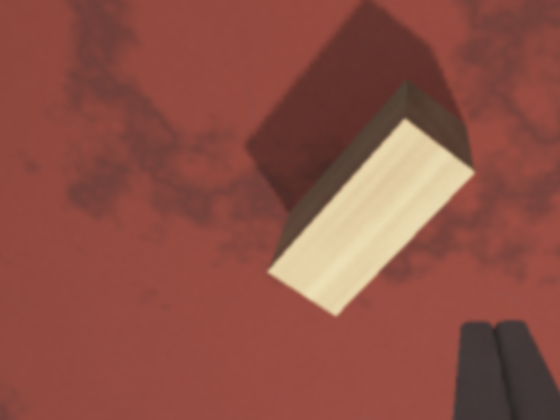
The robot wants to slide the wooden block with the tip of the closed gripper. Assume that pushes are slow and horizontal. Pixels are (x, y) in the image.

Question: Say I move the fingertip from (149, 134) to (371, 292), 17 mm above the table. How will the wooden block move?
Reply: It slides, and turns counterclockwise by about 55° (seen from above).
